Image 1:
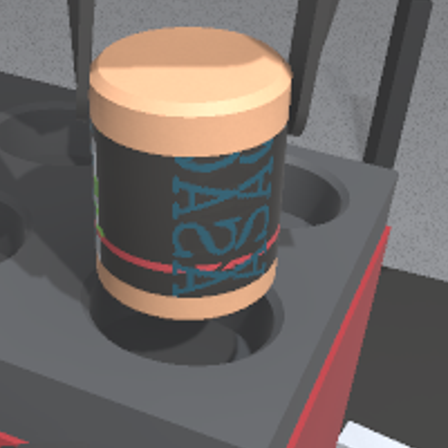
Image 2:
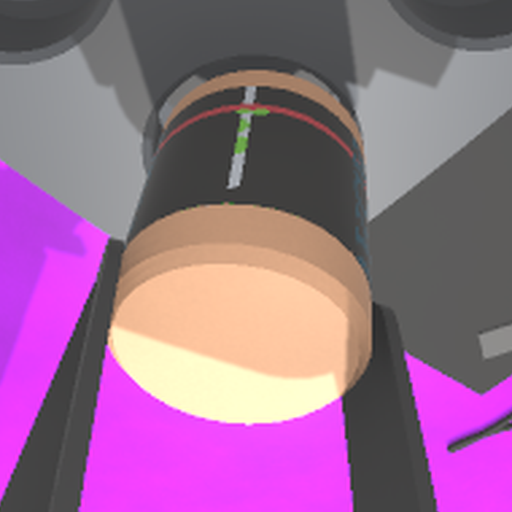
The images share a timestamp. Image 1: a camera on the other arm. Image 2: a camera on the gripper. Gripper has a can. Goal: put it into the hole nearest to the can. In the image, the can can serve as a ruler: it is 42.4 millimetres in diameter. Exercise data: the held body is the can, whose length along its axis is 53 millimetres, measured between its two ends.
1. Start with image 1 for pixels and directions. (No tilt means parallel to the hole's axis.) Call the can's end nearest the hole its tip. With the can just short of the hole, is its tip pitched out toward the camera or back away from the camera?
Back away from the camera

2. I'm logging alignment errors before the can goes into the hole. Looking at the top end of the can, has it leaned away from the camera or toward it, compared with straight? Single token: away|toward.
toward

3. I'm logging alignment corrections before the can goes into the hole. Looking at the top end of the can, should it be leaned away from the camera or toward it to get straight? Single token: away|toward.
away

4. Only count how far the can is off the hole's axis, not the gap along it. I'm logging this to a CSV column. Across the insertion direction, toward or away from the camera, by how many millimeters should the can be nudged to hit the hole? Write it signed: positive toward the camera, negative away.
4.4

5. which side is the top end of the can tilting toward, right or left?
left
